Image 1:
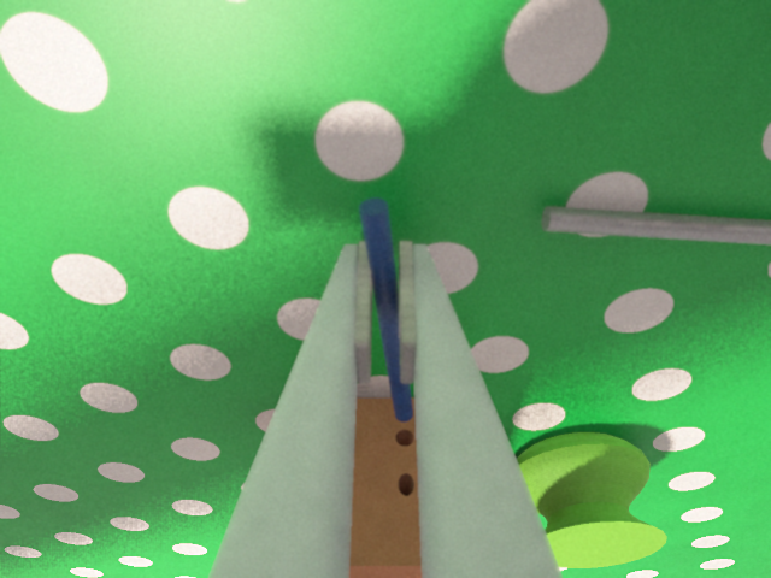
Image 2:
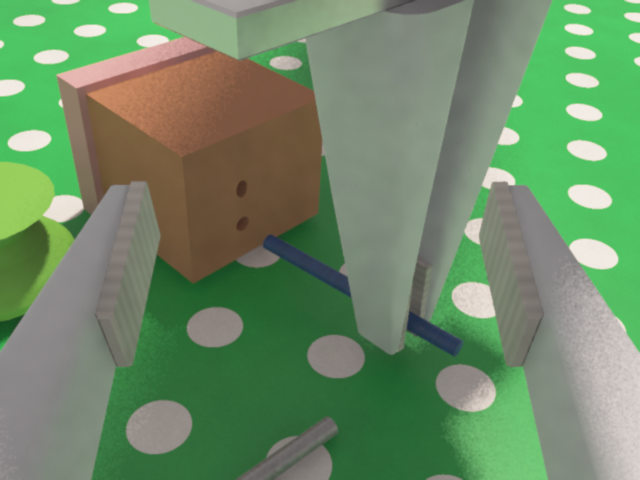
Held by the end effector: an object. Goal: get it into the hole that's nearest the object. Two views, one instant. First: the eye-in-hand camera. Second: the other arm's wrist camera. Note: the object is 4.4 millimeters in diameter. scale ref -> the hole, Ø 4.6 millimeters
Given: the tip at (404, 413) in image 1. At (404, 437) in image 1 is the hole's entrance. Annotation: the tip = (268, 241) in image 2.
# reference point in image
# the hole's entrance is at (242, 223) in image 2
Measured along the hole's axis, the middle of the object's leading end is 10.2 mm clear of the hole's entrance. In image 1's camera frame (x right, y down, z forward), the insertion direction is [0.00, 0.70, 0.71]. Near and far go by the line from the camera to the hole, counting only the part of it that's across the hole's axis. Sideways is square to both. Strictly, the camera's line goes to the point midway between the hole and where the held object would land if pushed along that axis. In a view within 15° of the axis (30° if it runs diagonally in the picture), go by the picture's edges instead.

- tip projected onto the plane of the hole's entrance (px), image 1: (403, 435)
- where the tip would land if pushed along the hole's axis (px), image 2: (243, 224)
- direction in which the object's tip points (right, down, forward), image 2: [-0.78, -0.42, 0.46]
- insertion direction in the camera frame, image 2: [-0.71, -0.47, 0.52]
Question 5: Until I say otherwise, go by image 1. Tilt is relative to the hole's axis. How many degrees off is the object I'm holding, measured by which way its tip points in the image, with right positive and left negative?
6°
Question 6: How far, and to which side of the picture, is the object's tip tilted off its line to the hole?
6° to the right
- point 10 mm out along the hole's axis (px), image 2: (266, 240)
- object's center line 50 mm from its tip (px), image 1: (380, 254)
